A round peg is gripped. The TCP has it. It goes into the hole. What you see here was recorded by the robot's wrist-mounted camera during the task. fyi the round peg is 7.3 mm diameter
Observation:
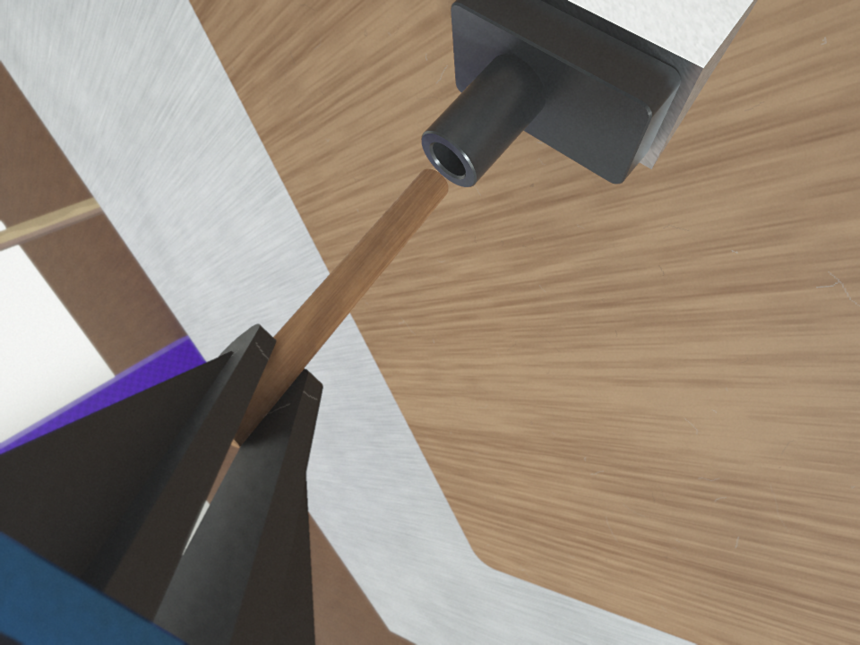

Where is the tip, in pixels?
(433, 183)
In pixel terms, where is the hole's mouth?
(447, 161)
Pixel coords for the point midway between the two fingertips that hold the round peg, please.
(275, 361)
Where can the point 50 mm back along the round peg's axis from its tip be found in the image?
(288, 353)
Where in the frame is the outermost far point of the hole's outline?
(441, 167)
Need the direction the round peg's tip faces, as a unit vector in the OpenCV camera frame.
[0.49, -0.71, 0.51]
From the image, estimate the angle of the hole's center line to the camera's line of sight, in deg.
65°
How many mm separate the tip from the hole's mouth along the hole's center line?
9 mm
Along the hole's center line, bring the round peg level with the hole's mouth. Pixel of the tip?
(460, 154)
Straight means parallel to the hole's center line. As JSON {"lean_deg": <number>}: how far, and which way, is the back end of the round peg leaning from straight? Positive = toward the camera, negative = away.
{"lean_deg": 20}
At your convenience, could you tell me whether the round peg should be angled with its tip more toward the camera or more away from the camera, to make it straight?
Toward
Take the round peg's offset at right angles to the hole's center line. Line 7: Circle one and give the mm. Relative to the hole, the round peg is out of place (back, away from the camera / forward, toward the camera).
Forward, toward the camera, 7 mm
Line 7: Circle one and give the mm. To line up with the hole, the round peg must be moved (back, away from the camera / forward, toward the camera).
Back, away from the camera, 7 mm
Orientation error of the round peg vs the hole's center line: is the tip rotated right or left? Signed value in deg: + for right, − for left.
-1
